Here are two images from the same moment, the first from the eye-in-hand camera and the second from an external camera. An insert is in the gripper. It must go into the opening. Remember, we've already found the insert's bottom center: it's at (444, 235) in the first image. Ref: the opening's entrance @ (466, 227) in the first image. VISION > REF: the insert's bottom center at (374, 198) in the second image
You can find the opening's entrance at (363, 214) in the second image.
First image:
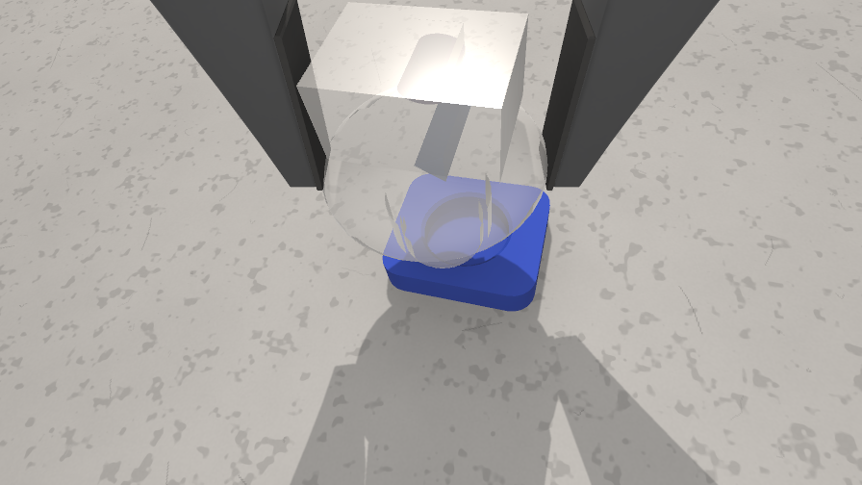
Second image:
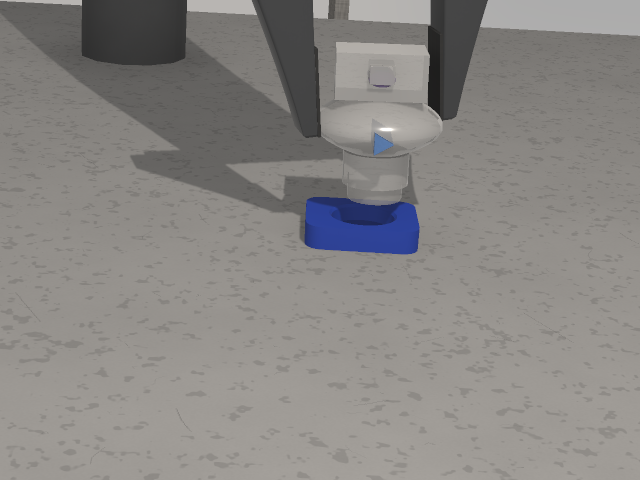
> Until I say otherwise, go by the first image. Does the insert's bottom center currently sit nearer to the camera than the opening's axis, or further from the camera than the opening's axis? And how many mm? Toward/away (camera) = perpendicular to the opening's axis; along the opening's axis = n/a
5 mm nearer
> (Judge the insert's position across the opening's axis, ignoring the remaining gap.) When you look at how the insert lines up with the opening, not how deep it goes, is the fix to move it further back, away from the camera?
Yes
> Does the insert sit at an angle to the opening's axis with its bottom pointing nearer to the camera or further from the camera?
Further
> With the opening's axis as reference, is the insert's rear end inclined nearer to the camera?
Yes
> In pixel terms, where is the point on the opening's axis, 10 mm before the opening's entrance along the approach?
(463, 204)
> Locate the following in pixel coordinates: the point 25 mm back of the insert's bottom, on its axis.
(434, 174)
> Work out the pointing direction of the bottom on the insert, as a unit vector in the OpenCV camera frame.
[0.10, 0.54, 0.84]
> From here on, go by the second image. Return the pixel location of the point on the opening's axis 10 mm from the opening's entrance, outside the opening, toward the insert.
(365, 189)
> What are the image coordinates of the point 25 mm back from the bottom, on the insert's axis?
(377, 133)
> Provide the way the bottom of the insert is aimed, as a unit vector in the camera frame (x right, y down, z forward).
[-0.04, 0.95, 0.30]
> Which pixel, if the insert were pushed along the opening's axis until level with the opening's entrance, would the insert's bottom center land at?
(373, 209)
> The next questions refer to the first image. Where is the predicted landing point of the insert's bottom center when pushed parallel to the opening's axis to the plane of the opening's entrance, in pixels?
(445, 245)
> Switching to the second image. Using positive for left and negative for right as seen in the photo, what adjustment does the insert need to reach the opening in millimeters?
+4 mm
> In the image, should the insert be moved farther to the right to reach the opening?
No
